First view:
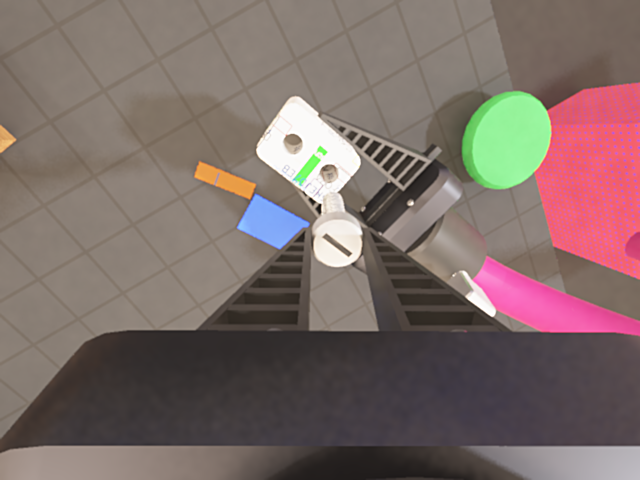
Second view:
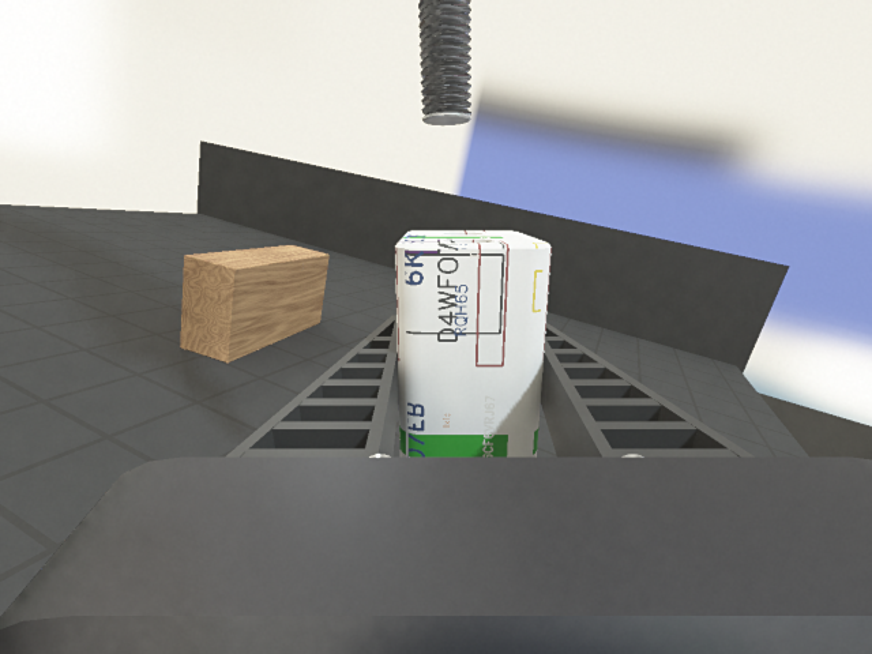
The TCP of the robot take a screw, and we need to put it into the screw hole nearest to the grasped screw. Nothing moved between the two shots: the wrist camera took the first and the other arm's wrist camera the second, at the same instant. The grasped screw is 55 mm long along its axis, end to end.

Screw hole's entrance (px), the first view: (329, 173)
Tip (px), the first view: (332, 201)
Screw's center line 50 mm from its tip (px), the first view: (336, 240)
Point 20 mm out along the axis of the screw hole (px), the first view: (331, 182)
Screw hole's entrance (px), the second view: (469, 240)
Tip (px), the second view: (446, 121)
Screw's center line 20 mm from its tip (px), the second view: (444, 24)
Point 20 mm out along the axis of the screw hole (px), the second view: (471, 159)
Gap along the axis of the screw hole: 28 mm
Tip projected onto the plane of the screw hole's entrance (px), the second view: (445, 242)
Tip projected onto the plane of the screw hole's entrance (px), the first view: (328, 186)

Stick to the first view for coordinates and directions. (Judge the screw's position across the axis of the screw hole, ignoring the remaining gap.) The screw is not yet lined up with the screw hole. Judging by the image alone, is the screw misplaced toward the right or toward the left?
Toward the left

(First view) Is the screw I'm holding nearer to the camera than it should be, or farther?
It's farther than it should be.

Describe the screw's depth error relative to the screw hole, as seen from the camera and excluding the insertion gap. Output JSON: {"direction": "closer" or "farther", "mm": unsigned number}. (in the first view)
{"direction": "farther", "mm": 8}

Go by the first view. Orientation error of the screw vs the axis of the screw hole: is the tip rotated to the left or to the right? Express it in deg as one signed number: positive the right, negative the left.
2

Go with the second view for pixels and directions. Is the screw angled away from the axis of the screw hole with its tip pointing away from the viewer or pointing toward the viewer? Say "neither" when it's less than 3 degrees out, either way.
neither
